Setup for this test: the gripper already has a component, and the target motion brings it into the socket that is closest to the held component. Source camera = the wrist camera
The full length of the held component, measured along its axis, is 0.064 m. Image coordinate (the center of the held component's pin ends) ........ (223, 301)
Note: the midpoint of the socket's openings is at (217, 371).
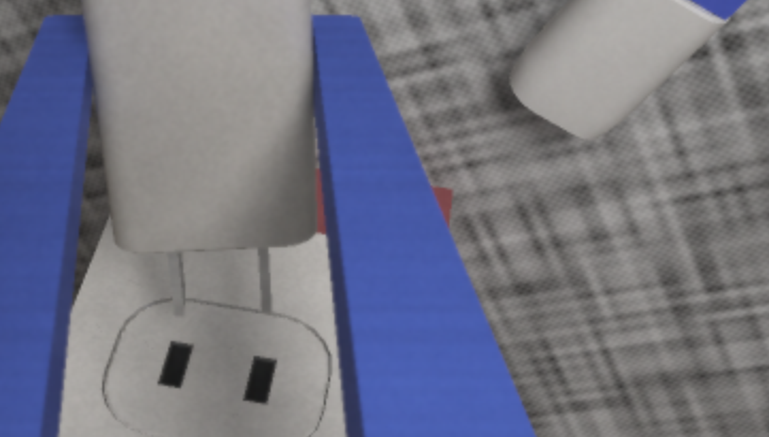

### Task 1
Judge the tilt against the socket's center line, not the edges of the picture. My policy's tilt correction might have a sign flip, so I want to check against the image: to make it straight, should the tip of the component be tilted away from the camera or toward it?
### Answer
The tip should be tilted away from the camera.
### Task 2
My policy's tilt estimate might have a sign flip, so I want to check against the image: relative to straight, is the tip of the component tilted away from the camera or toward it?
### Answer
The tip is tilted toward the camera.
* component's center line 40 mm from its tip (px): (204, 71)
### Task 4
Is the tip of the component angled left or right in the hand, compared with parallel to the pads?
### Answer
right
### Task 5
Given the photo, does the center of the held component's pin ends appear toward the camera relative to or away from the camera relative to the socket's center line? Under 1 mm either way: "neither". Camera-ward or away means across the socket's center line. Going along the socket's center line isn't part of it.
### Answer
away
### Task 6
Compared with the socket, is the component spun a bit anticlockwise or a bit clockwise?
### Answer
anticlockwise
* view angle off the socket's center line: 38.8°
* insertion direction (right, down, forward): [0.00, 0.79, 0.62]
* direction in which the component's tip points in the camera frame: [0.07, 0.84, 0.53]
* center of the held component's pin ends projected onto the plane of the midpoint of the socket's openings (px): (222, 337)
